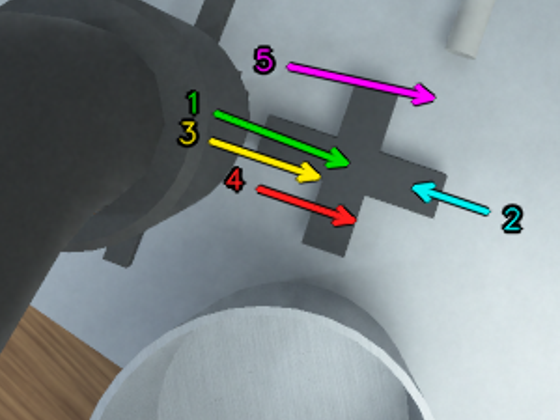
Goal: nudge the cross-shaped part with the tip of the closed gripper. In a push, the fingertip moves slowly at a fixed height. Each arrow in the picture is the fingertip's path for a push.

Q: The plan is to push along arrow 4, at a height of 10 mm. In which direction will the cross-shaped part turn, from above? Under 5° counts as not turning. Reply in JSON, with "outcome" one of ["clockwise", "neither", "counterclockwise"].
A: {"outcome": "counterclockwise"}
